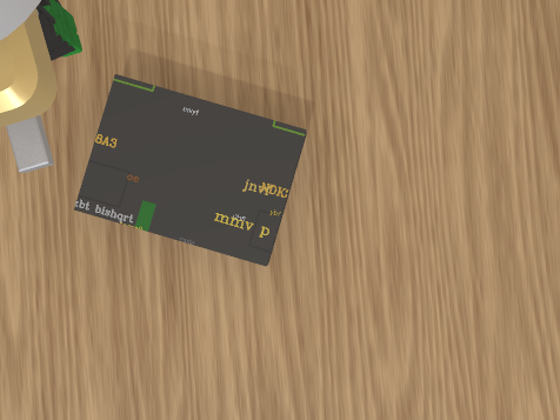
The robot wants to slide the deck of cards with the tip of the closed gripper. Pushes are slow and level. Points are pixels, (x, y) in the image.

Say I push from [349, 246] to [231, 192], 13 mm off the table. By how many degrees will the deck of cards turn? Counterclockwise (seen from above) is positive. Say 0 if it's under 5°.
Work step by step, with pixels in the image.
In the image, it goes mostly left.
The center of mass is at [193, 171].
The push's line passes through the center of mass.
Pushing left, through the center of mass, slides it with almost no turn.
Answer: 0
